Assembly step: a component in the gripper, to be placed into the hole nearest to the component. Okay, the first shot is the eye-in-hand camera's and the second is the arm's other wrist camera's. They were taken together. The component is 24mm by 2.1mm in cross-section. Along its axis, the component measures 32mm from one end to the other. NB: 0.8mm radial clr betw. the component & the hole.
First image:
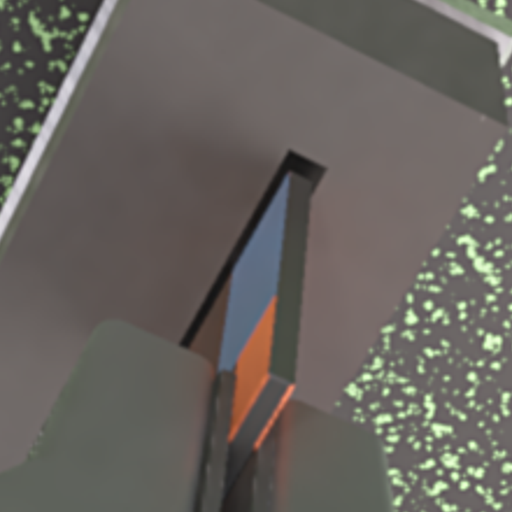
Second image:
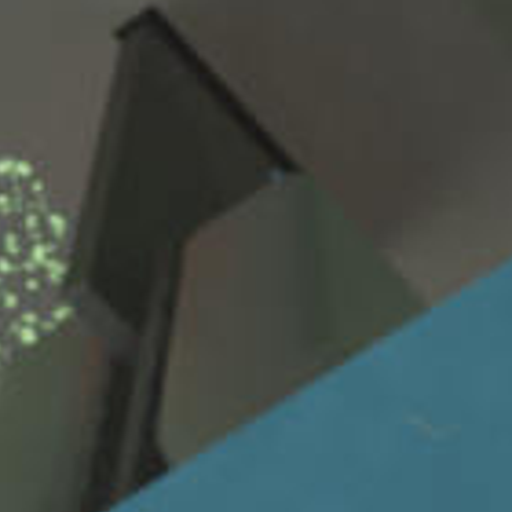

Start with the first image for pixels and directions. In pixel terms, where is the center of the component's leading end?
(237, 287)
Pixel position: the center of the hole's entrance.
(240, 277)
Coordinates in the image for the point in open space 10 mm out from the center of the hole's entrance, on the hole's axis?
(232, 337)
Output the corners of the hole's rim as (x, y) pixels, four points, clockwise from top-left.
(288, 148), (328, 168), (195, 397), (157, 380)
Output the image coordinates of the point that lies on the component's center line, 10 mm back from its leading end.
(228, 347)
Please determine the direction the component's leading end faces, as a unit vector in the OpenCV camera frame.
[-0.01, -0.52, 0.85]
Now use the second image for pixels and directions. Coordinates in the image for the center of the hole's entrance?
(253, 153)
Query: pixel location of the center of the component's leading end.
(249, 157)
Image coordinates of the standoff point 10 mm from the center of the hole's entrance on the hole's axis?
(243, 228)
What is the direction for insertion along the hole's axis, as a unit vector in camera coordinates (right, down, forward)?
[-0.01, -0.52, 0.85]
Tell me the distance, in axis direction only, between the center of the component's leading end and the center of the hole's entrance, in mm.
1.2
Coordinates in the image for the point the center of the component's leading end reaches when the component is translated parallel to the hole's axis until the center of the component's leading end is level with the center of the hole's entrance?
(250, 149)
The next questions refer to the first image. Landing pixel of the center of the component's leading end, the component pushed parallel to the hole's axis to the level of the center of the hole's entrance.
(238, 281)
